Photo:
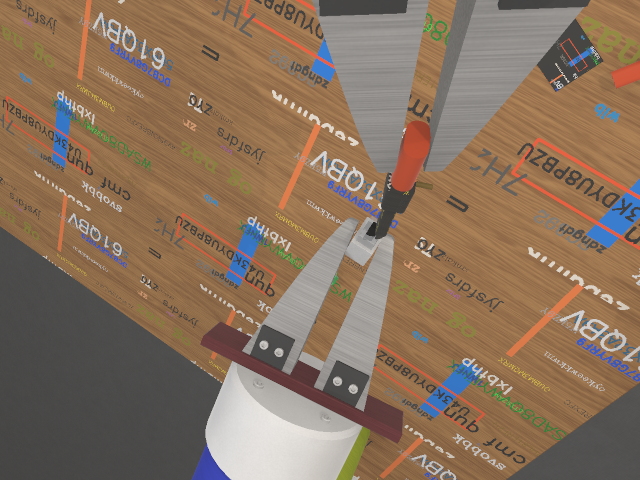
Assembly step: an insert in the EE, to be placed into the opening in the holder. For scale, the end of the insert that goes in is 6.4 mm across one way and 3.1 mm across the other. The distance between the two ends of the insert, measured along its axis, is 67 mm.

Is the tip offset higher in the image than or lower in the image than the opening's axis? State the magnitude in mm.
Lower, 2.4 mm
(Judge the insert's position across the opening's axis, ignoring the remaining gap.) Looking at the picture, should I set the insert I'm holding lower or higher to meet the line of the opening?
higher
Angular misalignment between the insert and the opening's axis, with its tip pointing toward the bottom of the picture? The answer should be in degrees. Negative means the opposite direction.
3
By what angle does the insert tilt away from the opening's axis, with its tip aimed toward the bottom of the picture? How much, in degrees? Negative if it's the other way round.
3
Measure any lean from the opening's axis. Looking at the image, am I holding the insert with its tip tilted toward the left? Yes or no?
No
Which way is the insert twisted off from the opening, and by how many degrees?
Counterclockwise, 20°
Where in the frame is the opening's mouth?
(373, 230)
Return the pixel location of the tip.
(379, 233)
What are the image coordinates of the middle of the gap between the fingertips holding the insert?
(408, 164)
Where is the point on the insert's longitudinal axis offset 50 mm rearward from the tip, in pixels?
(405, 170)
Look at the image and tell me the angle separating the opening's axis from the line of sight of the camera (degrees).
26°
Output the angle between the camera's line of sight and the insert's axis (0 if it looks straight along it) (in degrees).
26°
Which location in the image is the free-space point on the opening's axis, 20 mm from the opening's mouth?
(386, 211)
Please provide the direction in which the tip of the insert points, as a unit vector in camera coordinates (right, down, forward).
[-0.05, 0.41, 0.91]
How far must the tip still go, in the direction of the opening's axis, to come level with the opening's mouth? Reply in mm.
2.7 mm
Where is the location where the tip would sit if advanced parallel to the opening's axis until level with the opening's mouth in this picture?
(377, 235)
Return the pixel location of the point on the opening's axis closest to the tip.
(375, 227)
